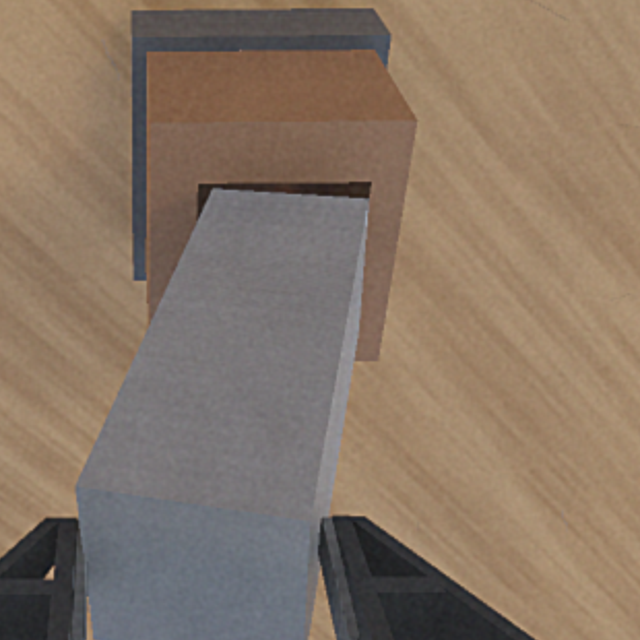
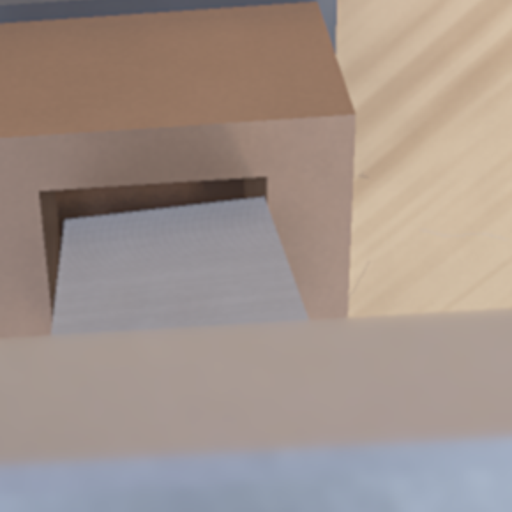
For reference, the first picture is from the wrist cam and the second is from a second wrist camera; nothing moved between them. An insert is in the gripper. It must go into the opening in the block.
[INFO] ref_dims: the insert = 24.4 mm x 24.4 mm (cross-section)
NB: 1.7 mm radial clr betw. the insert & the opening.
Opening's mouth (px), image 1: (278, 257)
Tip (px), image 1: (287, 261)
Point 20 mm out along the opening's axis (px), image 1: (294, 324)
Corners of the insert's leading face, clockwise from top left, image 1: (212, 188), (369, 199), (358, 330), (214, 316)
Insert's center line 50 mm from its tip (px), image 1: (228, 460)
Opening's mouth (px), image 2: (157, 277)
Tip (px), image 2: (174, 302)
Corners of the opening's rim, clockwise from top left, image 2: (38, 190), (267, 176), (267, 357), (57, 369)
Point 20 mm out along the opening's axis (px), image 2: (165, 376)
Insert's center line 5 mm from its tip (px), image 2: (176, 316)
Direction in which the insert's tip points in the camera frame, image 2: [0.03, -0.32, 0.95]
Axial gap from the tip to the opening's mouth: 4.4 mm
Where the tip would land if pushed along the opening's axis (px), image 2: (172, 281)
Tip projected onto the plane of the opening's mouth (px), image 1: (283, 247)
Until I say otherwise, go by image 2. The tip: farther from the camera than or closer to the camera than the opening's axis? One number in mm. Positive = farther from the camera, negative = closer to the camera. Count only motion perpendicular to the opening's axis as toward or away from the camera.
+0.9
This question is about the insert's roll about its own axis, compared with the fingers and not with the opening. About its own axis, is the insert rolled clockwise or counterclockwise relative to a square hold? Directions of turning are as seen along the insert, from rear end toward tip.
Counterclockwise
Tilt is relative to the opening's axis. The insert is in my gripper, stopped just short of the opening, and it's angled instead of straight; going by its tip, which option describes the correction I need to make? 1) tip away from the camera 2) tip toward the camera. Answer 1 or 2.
2
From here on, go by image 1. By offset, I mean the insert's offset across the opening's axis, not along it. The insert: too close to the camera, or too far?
Too close
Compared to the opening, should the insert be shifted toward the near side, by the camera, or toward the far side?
Toward the far side, 1.6 mm.
